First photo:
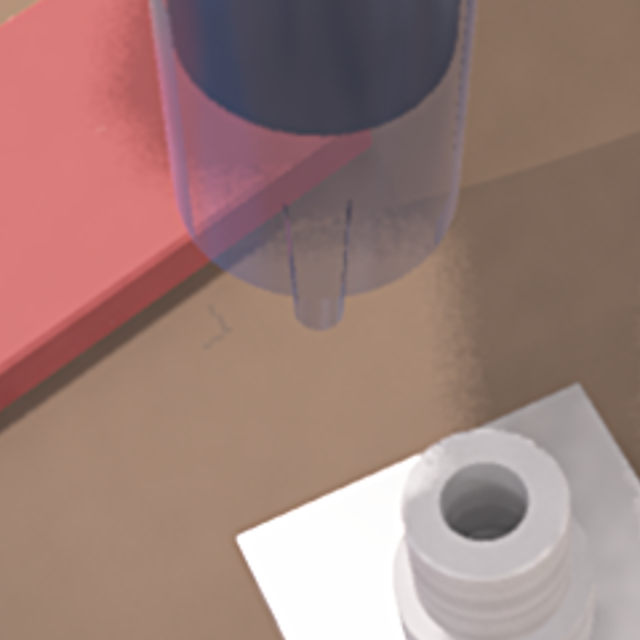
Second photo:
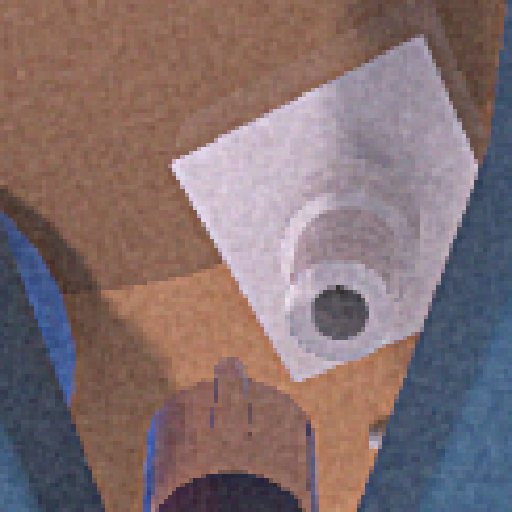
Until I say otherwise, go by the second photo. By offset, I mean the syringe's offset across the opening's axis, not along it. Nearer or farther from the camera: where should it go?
farther
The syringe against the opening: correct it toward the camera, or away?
away
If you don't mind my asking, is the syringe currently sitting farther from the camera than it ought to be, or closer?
closer
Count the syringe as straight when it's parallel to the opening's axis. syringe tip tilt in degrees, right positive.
-7
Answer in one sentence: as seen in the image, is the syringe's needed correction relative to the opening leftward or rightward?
Its needed correction is rightward.
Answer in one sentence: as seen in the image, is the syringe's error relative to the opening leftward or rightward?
Its error is leftward.
